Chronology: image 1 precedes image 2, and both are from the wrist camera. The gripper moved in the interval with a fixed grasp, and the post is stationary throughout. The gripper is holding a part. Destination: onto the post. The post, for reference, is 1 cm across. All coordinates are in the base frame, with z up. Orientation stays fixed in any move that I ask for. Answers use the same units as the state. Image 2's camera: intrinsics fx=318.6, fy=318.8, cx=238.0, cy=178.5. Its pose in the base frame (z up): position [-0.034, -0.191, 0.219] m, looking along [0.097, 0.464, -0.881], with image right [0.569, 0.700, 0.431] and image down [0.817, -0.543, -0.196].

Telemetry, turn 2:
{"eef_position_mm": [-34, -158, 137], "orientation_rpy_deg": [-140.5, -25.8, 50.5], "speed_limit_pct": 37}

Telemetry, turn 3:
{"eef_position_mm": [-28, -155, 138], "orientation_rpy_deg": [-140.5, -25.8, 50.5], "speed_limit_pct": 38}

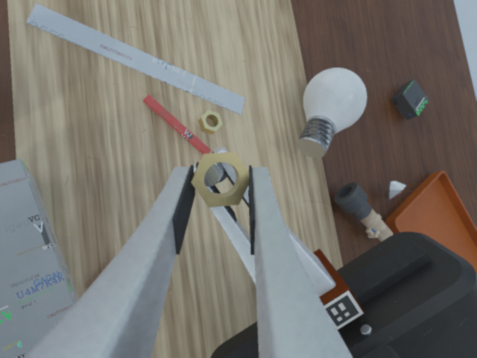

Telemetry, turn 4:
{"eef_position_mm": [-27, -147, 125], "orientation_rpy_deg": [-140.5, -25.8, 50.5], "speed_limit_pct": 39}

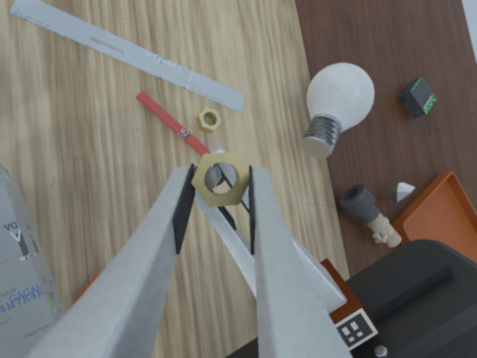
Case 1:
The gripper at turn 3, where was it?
[-28, -155, 138]
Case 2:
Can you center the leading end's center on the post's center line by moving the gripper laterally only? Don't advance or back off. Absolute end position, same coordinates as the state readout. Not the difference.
[-30, -151, 123]
